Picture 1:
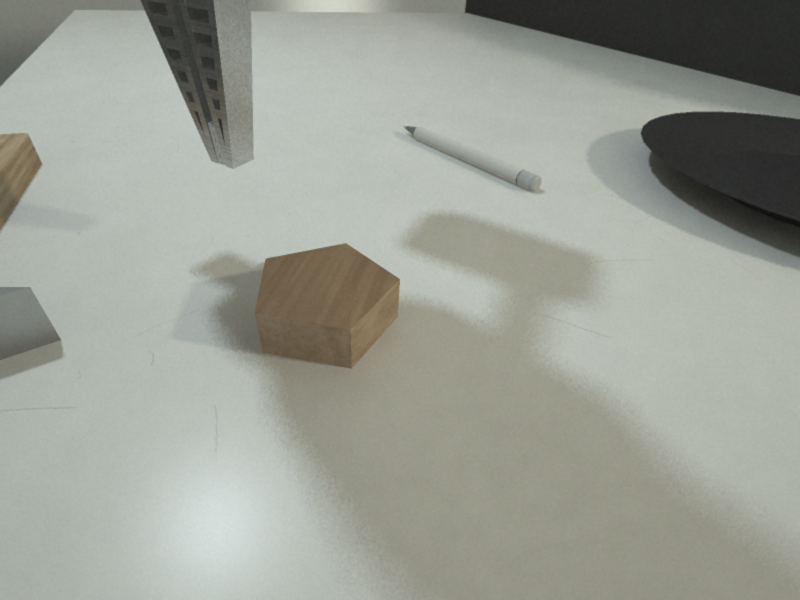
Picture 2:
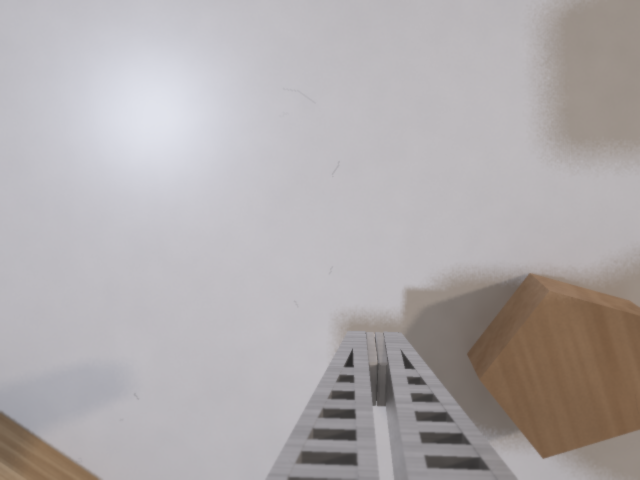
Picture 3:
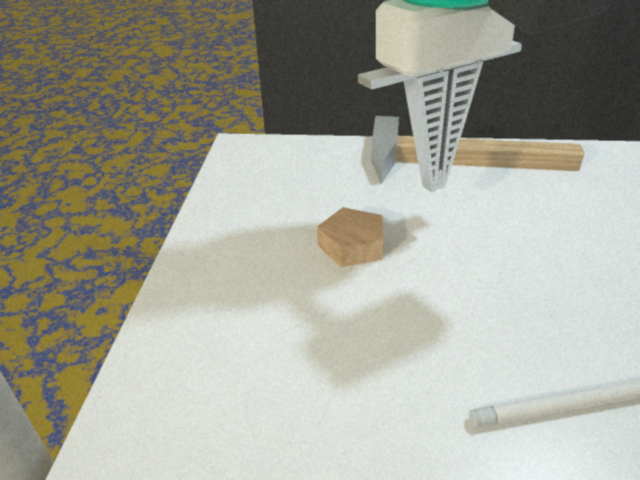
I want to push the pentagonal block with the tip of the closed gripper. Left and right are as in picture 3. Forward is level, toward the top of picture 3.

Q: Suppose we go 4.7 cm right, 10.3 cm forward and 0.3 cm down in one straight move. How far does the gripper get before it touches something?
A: All the way
